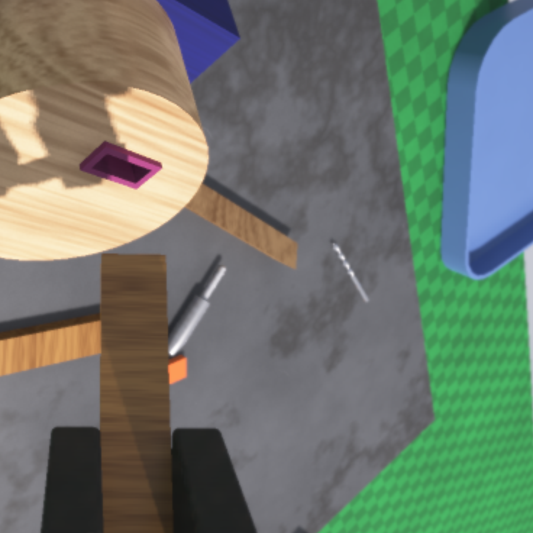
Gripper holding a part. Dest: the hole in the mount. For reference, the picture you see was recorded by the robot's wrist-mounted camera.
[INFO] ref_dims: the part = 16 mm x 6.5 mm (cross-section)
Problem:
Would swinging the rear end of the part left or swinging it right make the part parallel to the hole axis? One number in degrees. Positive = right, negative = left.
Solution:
10

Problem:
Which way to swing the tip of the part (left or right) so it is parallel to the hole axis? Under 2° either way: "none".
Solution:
Left

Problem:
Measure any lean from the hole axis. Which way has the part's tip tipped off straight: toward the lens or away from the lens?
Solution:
Toward the lens, by 4°.

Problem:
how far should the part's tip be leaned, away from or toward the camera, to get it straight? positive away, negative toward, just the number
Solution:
+4°

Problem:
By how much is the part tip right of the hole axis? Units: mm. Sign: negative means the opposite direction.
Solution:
-2

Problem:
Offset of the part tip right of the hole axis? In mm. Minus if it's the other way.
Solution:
-2

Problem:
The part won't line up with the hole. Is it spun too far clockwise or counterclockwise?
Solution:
It's spun 38° too far counterclockwise.

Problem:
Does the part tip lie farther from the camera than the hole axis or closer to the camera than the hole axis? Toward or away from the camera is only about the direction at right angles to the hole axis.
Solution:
Closer
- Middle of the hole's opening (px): (122, 169)
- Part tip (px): (132, 258)
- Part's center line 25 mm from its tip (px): (133, 354)
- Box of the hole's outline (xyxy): [91, 153, 152, 183]
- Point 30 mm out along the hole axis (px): (141, 262)
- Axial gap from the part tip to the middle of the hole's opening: 31 mm
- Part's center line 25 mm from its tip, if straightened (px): (151, 349)
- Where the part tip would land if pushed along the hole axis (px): (112, 159)
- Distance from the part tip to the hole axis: 6 mm
